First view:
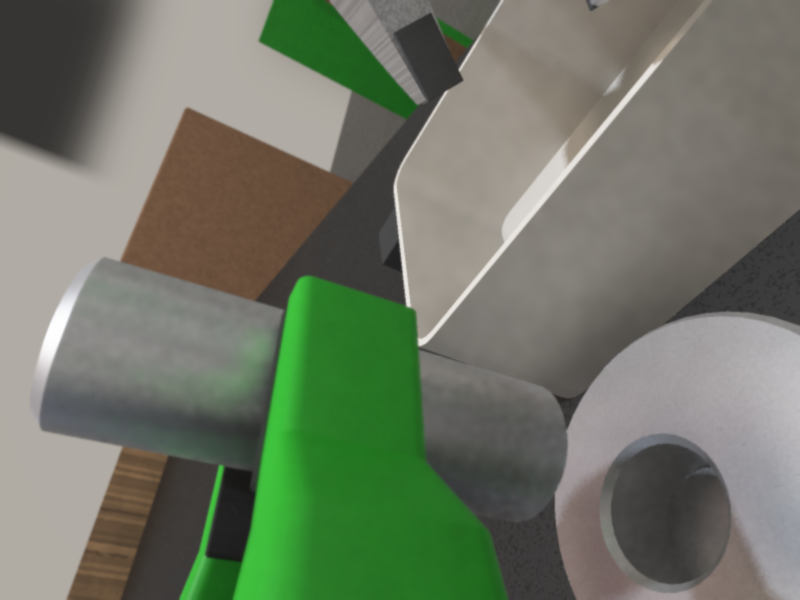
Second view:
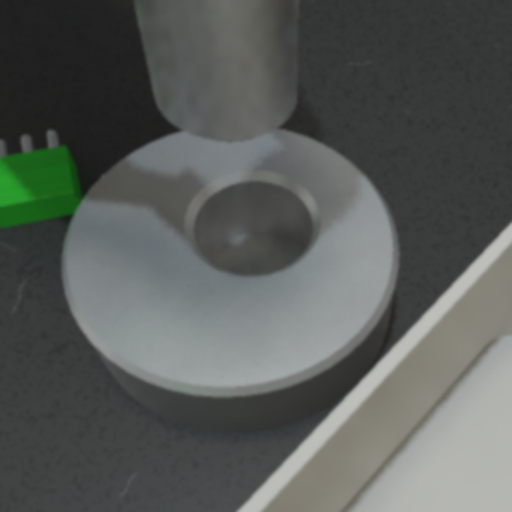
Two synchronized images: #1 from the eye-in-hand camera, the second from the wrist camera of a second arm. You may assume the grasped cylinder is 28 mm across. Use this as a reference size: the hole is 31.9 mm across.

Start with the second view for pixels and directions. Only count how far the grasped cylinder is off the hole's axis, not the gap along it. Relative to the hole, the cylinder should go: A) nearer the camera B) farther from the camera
B
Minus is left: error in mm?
-1.4 mm
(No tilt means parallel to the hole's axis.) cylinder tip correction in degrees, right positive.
3
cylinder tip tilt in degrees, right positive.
-3
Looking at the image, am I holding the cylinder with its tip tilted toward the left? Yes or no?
Yes
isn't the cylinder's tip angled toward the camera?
yes
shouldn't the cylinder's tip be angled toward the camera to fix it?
no
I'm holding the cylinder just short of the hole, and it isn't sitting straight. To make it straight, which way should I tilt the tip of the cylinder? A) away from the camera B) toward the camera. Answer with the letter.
A
